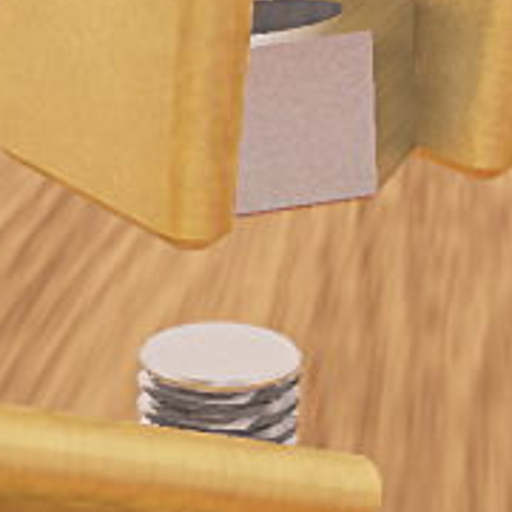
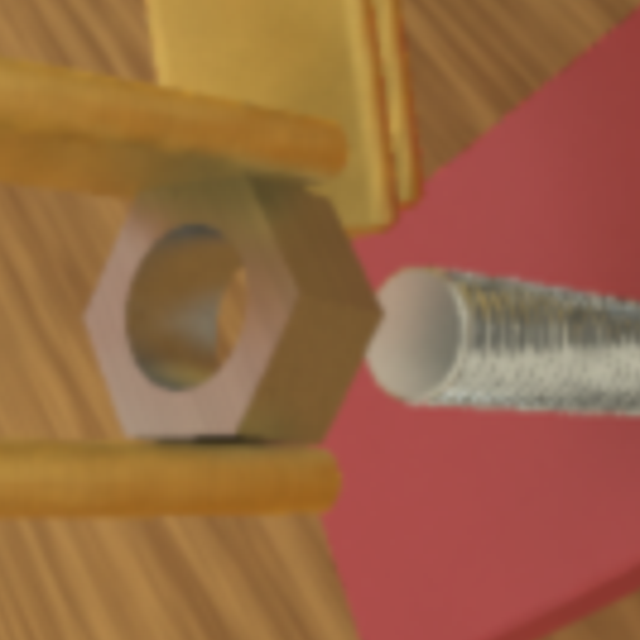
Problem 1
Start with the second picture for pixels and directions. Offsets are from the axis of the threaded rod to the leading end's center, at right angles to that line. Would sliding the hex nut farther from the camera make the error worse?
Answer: Yes
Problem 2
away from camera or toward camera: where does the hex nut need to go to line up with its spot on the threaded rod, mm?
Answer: toward camera, 2.8 mm
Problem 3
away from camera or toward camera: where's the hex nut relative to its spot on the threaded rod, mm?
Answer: away from camera, 2.8 mm
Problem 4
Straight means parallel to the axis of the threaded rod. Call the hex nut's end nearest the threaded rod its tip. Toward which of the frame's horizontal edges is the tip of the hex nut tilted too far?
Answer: Toward the bottom edge
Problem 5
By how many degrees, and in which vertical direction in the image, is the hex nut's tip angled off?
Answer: 4° down
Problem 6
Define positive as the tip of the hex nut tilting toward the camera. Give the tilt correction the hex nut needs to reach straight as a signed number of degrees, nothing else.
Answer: 5
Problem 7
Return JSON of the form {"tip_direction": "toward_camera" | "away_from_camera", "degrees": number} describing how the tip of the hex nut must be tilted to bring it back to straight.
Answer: {"tip_direction": "toward_camera", "degrees": 5}
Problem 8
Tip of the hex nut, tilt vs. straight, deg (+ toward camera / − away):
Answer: -5°
